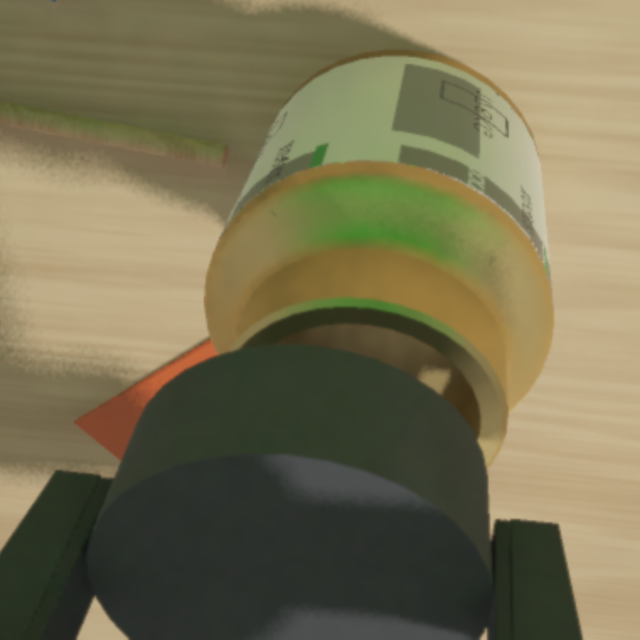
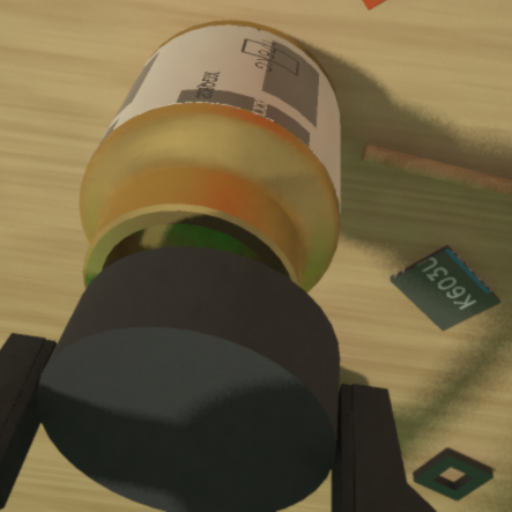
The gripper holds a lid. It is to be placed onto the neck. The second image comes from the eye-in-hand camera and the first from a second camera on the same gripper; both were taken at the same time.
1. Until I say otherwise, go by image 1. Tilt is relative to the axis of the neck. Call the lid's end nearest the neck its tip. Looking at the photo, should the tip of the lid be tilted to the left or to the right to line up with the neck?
To the right.
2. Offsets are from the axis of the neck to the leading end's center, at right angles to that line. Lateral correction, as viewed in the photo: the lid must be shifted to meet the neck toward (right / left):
Right
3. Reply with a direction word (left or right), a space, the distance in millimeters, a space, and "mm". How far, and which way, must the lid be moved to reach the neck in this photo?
right 5.8 mm
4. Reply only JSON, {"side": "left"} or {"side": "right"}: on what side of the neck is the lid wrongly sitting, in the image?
{"side": "left"}
